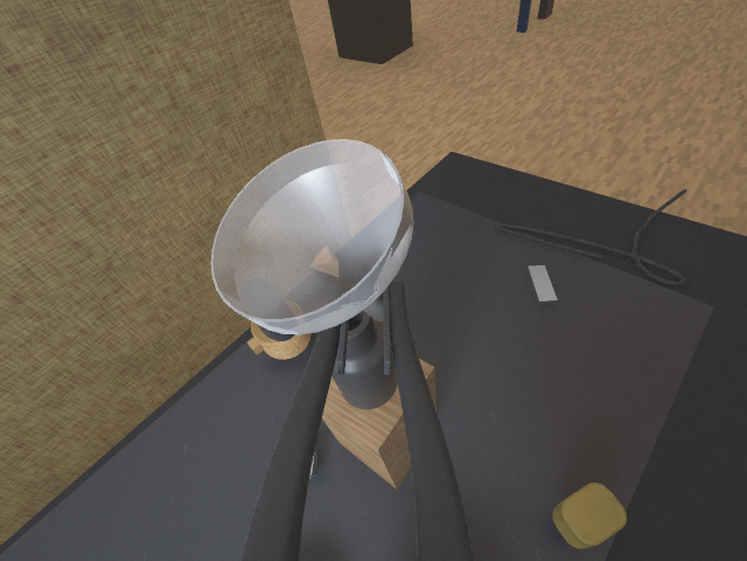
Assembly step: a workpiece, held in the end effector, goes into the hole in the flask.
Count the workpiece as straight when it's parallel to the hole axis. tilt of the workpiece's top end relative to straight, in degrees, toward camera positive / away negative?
+8°
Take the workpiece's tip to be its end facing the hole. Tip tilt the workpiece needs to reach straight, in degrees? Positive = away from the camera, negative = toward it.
-8°
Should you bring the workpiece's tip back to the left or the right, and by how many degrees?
The left, 15°
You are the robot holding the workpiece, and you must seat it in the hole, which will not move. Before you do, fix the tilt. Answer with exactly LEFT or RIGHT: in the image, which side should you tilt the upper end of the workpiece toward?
RIGHT
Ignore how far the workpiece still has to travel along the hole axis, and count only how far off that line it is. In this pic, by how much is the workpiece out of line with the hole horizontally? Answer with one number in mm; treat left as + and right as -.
-16 mm
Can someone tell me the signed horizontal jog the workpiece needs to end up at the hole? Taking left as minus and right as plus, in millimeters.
-16 mm
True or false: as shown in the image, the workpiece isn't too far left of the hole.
True
